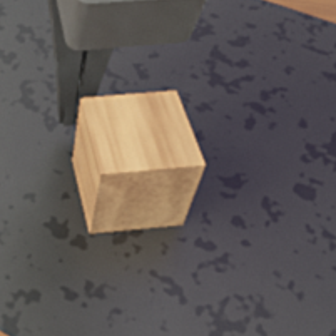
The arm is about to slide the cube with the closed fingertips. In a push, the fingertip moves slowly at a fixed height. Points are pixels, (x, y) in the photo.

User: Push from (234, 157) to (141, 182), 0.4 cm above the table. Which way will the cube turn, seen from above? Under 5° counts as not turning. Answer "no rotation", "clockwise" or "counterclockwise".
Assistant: no rotation
